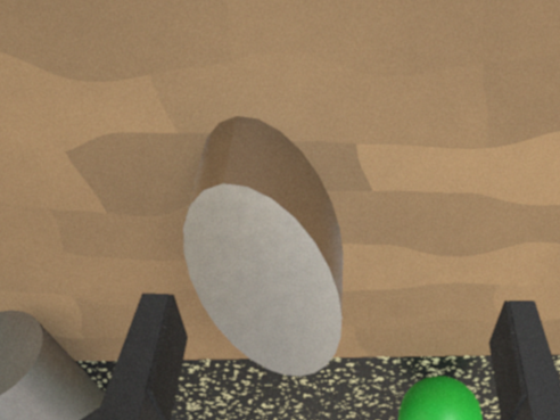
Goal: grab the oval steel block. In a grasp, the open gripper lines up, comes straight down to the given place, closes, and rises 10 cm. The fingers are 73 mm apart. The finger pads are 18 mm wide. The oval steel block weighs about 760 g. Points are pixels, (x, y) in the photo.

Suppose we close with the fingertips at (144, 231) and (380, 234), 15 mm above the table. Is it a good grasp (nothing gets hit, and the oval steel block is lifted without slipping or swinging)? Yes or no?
Yes
